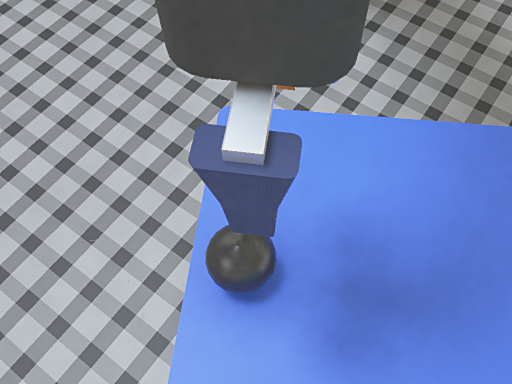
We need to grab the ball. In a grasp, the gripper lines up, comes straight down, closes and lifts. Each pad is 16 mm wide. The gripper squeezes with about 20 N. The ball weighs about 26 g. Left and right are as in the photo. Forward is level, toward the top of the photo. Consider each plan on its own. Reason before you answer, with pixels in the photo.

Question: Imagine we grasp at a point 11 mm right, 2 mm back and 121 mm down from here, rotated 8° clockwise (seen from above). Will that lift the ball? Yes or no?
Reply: Open fingertips: (270, 314) and (298, 218)
Their height above the table: 19 mm
Way in: clear.
The fingers overlap it by 13 mm from their tips.
They only catch its edge, so the first finger pushes it aside.
Answer: No

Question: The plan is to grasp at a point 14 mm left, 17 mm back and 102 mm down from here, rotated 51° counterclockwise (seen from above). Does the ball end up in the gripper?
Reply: Open fingertips: (204, 238) and (281, 318)
Their height above the table: 38 mm
Way in: clear.
The fingers overlap it by 5 mm from their tips.
They meet a corner or a slope.
That's too steep for friction to hold.
Answer: No

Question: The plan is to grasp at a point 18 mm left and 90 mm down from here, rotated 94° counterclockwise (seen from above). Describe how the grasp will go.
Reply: Open fingertips: (177, 237) and (292, 245)
Their height above the table: 50 mm
Way in: clear.
Between the pads: nothing. They close 6 mm short of it.
Answer: The fingers miss it, and close on air.

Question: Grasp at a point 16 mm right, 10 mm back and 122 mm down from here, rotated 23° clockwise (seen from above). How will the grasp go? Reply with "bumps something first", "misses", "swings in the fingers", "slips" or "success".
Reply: Open fingertips: (264, 322) and (317, 235)
Their height above the table: 18 mm
Way in: clear.
Between the pads: nothing. They close 3 mm to the side of it.
Answer: misses

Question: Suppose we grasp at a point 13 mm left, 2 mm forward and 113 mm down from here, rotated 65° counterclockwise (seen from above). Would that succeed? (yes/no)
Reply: Open fingertips: (202, 227) and (291, 282)
Their height above the table: 27 mm
Way in: clear.
The fingers overlap it by 17 mm from their tips.
Width at the pads: 41 mm
Once gripped, the pads press on it about 10° from head-on.
Weight: about 26 g
Center of mass: (241, 257), 2 mm horizontally from the middle of where it's gripped
The pads can hold that.
Answer: yes

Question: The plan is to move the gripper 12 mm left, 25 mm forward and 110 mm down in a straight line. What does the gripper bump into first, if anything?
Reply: Path of the gripper's tip: (266, 150) to (246, 217)
Height above the table: 140 mm to 30 mm
After 103 mm, a finger hits the ball at (236, 263).
Answer: The ball

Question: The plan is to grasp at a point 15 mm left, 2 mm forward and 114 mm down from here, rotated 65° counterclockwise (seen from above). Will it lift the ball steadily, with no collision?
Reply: Open fingertips: (198, 227) and (287, 282)
Their height above the table: 26 mm
Way in: clear.
The fingers overlap it by 18 mm from their tips.
Width at the pads: 41 mm
Once gripped, the pads press on it about 10° from head-on.
Weight: about 26 g
Center of mass: (241, 257), 1 mm horizontally from the middle of where it's gripped
The pads can hold that.
Answer: Yes
